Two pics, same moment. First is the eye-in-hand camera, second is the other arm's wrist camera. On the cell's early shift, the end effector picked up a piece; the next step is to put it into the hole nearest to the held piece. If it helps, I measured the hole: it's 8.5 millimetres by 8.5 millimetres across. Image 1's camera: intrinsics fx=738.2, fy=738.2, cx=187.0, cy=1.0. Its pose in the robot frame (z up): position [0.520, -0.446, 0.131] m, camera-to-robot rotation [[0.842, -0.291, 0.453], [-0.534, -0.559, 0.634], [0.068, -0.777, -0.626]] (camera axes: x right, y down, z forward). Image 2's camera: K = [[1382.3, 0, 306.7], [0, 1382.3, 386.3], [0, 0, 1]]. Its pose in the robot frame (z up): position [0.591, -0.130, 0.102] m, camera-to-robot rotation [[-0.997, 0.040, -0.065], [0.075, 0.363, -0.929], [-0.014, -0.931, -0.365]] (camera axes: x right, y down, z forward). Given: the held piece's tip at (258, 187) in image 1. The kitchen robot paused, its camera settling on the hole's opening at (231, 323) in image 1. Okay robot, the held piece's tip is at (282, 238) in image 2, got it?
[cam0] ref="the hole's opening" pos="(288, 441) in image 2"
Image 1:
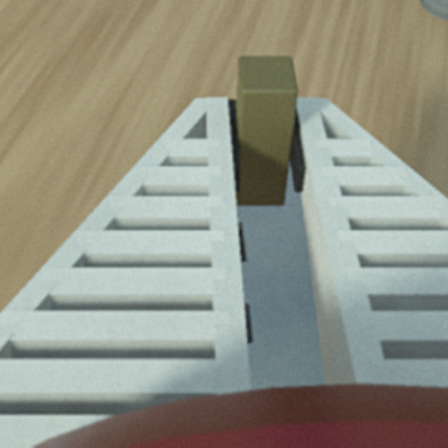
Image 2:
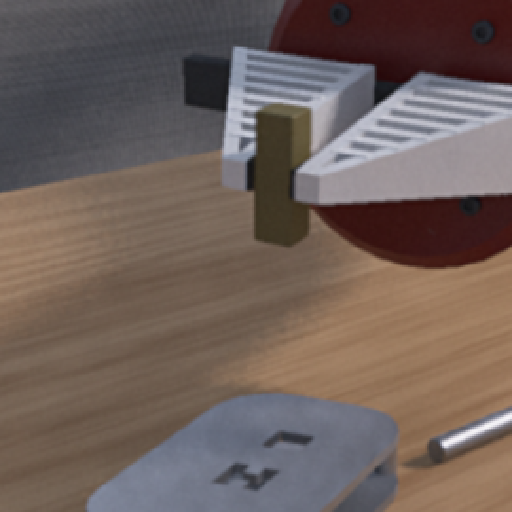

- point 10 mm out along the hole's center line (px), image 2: (287, 396)
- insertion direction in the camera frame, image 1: [-0.07, 0.78, 0.63]

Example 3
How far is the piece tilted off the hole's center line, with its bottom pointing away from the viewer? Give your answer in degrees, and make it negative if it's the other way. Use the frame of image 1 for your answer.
-2

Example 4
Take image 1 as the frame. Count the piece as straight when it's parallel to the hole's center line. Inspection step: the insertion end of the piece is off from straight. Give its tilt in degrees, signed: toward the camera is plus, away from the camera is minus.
2°

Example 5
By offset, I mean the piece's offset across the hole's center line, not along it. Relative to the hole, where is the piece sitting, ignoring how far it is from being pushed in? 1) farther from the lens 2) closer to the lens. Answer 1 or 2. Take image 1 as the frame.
1
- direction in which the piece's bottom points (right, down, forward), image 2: [-0.02, 0.90, 0.44]
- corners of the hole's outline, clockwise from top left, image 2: (260, 445), (279, 430), (315, 437), (297, 452)

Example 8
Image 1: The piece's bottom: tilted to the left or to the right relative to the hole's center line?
right

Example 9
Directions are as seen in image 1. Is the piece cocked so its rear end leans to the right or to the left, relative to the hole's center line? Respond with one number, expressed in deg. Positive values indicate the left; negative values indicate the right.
5
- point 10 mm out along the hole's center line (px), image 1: (236, 297)
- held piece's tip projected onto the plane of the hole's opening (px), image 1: (230, 318)
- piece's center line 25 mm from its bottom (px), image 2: (283, 111)
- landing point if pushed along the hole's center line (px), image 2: (286, 442)
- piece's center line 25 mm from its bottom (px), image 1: (267, 75)

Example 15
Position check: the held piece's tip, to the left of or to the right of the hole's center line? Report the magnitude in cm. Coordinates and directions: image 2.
left, 0.04 cm
